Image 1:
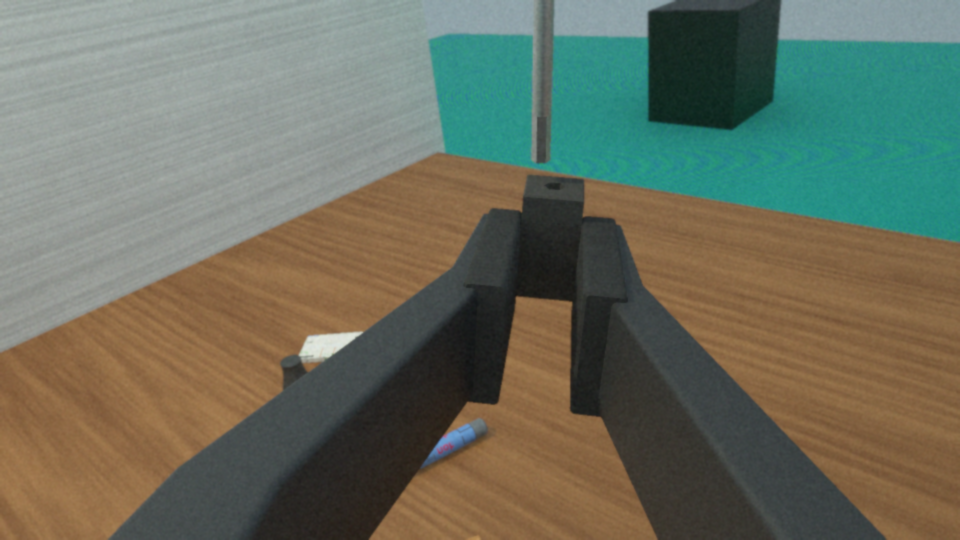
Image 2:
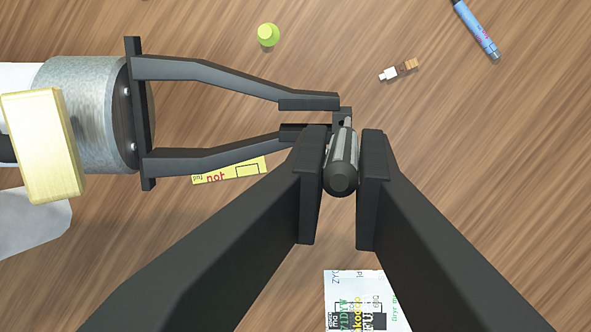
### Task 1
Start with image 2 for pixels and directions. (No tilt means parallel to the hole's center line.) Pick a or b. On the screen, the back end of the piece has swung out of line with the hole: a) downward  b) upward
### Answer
b
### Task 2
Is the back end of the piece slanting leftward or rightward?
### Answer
It slants leftward.
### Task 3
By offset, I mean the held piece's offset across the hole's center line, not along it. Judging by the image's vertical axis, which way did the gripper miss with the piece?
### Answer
Up
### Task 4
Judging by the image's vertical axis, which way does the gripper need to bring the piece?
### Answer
Down
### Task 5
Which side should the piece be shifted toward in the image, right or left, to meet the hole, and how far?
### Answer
Left, 3 mm
